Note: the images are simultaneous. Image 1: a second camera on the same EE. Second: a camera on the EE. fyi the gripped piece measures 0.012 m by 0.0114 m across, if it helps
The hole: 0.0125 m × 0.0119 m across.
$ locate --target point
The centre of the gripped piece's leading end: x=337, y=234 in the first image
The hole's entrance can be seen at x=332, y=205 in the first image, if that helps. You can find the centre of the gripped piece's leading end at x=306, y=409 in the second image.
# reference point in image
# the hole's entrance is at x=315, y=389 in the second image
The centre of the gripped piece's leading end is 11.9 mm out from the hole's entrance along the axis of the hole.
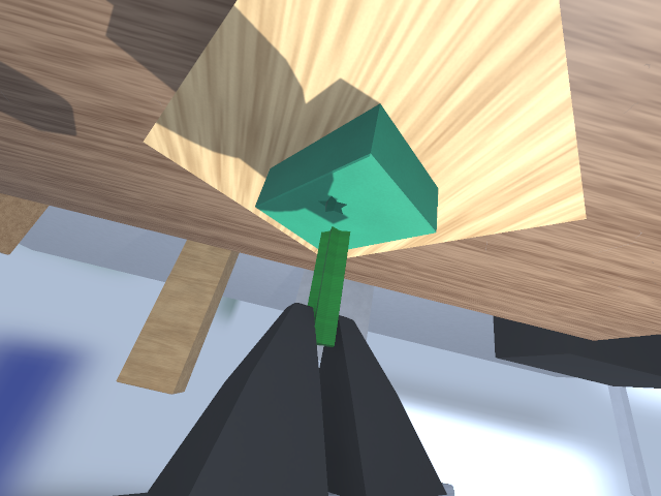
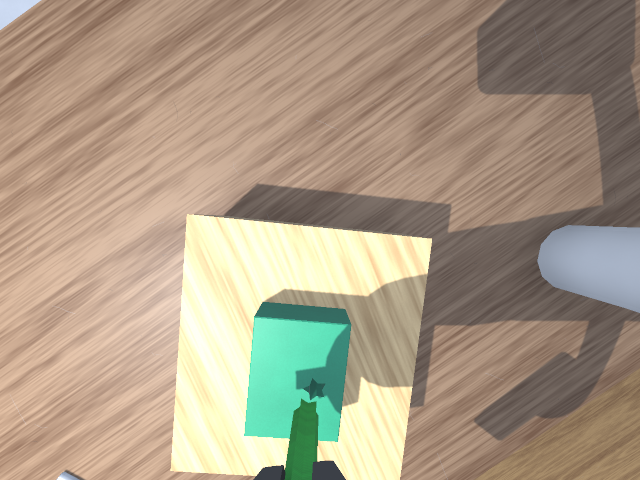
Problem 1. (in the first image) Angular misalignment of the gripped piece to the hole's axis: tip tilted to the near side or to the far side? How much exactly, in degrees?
1 degree to the near side

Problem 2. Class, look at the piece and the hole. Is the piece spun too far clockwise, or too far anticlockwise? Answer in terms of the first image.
anticlockwise

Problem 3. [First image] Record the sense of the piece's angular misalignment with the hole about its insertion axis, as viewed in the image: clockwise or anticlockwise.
anticlockwise

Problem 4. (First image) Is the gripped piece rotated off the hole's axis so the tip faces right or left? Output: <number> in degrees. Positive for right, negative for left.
-3

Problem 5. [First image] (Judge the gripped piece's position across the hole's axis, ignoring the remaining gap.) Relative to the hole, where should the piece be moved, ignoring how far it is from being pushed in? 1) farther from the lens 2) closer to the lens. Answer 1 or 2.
2

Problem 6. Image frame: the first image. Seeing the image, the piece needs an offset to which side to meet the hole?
The left

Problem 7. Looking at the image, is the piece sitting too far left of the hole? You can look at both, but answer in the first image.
No
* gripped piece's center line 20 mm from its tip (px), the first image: x=329, y=282
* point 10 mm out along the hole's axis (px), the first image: x=327, y=226
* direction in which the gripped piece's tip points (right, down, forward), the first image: [0.15, -0.90, 0.42]
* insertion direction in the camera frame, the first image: [0.21, -0.88, 0.43]
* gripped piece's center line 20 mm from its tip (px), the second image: x=303, y=447
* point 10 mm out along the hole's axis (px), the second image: x=315, y=403
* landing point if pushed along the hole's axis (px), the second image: x=307, y=392
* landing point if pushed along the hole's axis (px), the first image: x=342, y=209
